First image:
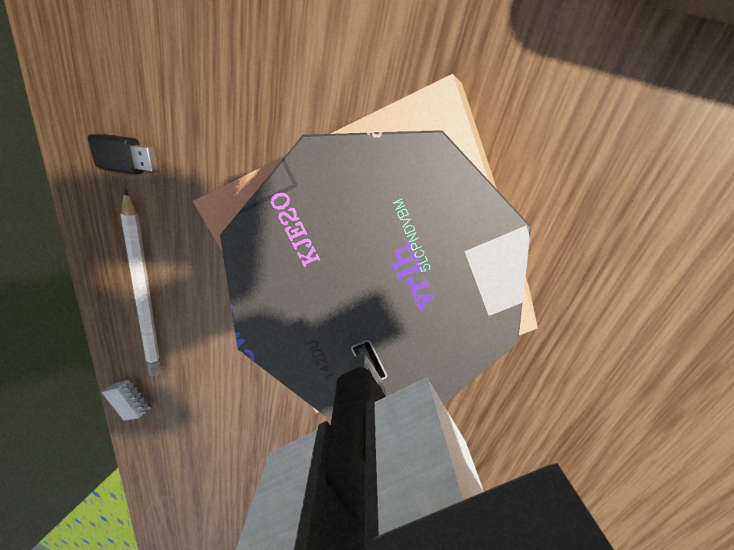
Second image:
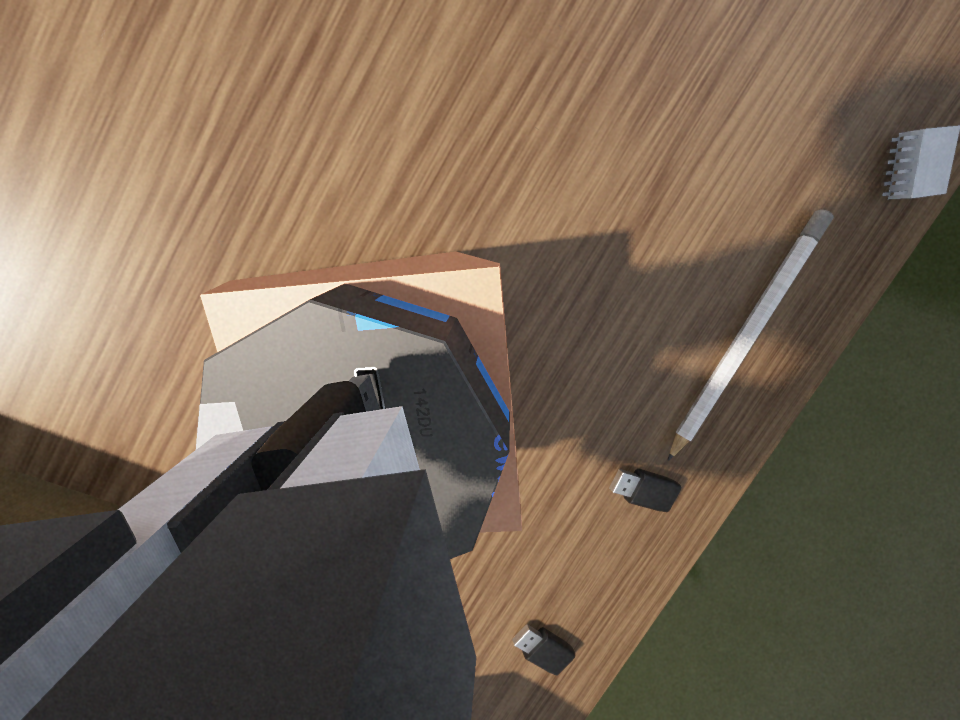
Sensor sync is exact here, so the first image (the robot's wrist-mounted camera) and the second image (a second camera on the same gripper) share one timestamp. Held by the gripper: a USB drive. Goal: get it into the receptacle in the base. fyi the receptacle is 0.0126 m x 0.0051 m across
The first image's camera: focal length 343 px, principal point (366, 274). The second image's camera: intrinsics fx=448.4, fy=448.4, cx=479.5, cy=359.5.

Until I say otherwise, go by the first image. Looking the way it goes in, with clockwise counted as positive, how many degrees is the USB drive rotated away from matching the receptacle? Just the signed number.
-5

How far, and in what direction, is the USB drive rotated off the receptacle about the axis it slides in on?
5 degrees counterclockwise

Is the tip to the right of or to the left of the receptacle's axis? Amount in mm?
left, 0.4 mm

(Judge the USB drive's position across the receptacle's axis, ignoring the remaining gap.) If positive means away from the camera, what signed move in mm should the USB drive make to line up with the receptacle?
-0.6 mm
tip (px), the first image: (367, 372)
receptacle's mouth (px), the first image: (369, 362)
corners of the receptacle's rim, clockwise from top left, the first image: (352, 347), (368, 341), (386, 376), (370, 382)
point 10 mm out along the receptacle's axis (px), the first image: (369, 382)
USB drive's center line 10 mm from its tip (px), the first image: (367, 394)
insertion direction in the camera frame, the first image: [0.00, -0.29, 0.96]
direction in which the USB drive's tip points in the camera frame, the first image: [0.00, -0.29, 0.96]
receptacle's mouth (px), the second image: (370, 393)
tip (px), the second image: (367, 398)
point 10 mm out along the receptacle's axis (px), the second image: (356, 410)
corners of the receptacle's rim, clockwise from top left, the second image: (355, 370), (375, 368), (384, 415), (365, 416)
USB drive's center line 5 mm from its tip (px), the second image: (360, 407)
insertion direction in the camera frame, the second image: [0.07, -0.33, 0.94]
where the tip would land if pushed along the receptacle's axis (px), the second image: (372, 391)
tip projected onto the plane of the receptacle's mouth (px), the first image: (367, 364)
